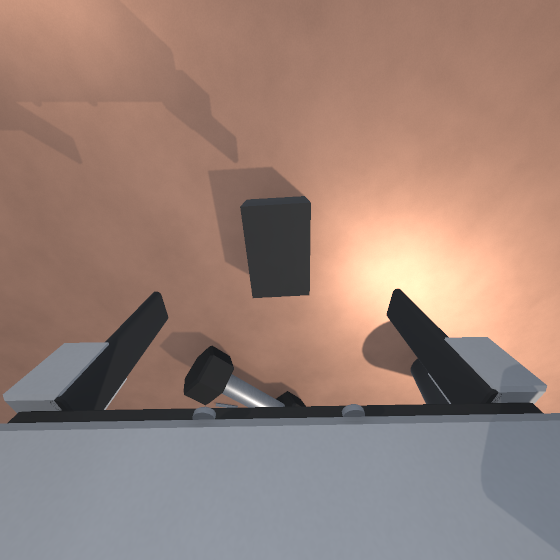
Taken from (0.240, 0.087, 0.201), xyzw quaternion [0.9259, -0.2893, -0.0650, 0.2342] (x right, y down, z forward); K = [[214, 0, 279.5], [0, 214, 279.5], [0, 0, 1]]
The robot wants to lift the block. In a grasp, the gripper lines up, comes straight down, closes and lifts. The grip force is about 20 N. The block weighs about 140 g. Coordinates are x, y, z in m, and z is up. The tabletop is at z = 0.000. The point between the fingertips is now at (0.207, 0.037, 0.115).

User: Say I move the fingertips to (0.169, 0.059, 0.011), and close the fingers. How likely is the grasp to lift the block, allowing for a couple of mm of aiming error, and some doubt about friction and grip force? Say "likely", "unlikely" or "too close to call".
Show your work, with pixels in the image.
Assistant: Open fingertips: (171, 244) and (289, 243)
Their height above the table: 0.011 m
Way in: a finger hits the block at (295, 261).
Answer: unlikely

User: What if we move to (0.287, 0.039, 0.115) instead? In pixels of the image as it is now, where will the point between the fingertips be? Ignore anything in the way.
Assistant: (445, 202)

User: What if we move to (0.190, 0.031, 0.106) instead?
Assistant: (260, 317)

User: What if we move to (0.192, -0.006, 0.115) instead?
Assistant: (299, 365)

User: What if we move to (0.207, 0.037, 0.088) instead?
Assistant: (277, 278)

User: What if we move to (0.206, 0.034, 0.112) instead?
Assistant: (280, 305)

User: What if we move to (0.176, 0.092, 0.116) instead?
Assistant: (144, 251)

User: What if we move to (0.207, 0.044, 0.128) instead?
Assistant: (269, 310)
